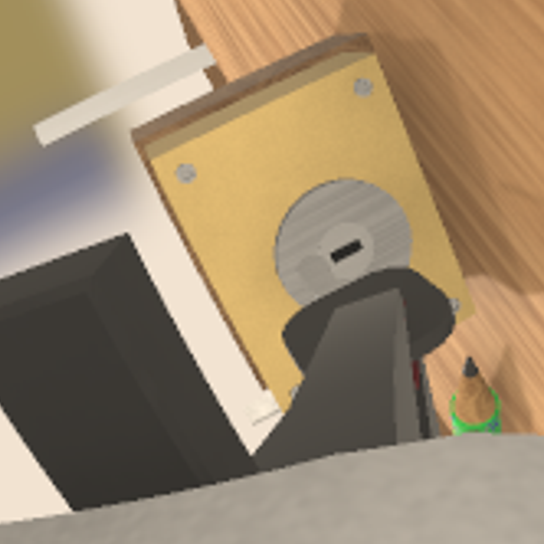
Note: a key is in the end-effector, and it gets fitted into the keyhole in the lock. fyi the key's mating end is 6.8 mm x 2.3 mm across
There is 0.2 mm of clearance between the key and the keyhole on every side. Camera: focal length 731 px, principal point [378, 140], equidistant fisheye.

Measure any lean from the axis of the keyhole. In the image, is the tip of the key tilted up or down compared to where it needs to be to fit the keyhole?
up

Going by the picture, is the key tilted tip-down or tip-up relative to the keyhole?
tip-up

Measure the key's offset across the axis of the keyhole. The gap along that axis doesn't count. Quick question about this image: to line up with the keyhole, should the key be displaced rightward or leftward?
It should be displaced rightward.

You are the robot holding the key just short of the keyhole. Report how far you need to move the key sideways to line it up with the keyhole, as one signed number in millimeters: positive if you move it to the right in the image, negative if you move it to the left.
+10.8 mm
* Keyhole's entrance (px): [346, 251]
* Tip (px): [308, 261]
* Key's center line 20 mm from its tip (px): [341, 298]
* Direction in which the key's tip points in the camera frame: [-0.38, -0.18, 0.91]
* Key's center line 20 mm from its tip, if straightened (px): [339, 292]
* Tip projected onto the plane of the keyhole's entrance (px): [298, 251]
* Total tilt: 3.5°
